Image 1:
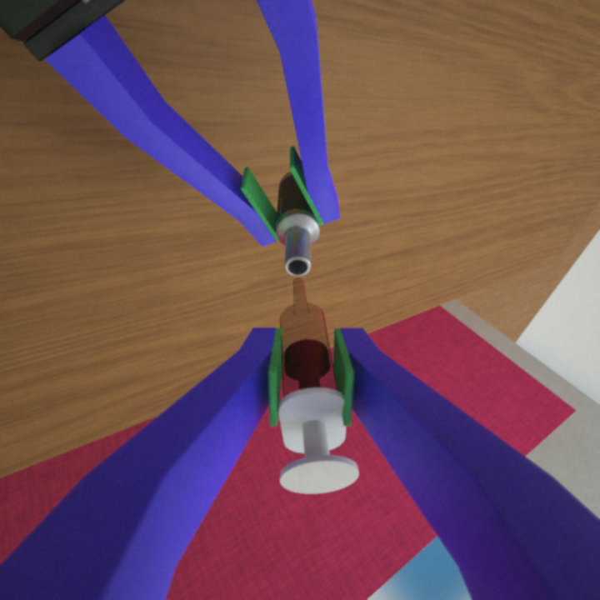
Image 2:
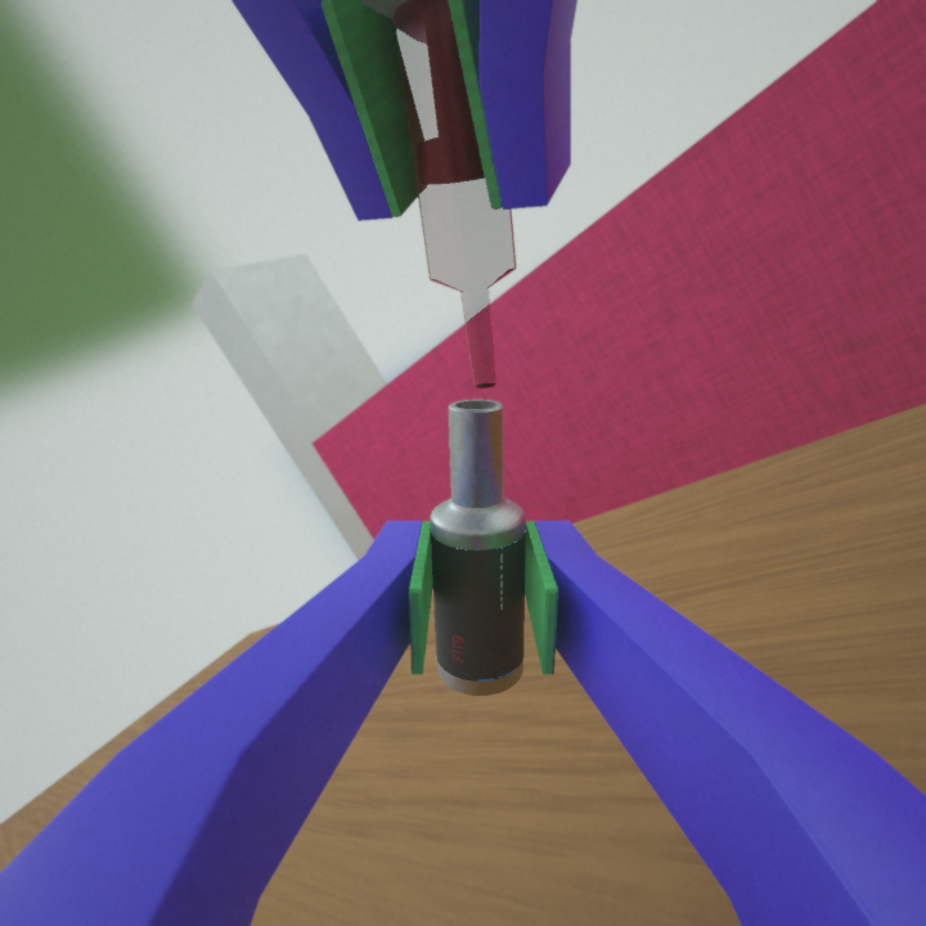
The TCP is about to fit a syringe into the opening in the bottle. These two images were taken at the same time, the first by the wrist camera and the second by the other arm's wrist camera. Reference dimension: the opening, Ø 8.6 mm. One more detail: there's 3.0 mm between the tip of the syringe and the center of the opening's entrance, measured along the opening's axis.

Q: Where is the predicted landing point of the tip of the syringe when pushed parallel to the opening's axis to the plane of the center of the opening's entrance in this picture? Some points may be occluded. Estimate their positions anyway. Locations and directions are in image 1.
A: [298, 276]

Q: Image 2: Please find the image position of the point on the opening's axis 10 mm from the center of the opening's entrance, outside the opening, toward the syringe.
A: [475, 356]

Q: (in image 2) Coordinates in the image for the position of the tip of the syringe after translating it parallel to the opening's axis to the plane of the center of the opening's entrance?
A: [485, 399]

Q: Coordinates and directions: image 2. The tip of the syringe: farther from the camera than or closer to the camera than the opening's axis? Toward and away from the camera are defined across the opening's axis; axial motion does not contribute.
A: Farther

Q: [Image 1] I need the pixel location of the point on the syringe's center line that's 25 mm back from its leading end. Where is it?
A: [302, 322]

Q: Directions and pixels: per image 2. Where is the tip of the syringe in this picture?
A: [485, 385]

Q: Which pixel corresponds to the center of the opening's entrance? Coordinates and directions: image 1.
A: [297, 267]

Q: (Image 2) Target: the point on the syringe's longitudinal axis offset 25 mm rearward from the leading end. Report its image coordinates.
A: [471, 263]

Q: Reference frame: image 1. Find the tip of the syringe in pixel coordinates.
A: [298, 281]

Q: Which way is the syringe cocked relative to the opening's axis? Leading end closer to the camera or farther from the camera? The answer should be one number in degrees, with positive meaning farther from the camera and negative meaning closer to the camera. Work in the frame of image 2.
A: 3

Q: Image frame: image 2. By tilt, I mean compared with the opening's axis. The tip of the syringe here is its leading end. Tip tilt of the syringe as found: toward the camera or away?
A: As found, the tip is tilted 3° away from the camera.

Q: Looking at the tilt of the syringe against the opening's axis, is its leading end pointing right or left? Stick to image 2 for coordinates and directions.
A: Right

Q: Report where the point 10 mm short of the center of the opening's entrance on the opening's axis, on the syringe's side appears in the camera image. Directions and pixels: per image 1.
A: [297, 283]

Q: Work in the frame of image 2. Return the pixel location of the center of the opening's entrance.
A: [475, 404]

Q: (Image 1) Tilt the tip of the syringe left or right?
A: Right

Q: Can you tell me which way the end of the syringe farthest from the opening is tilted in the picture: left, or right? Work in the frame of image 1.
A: Right
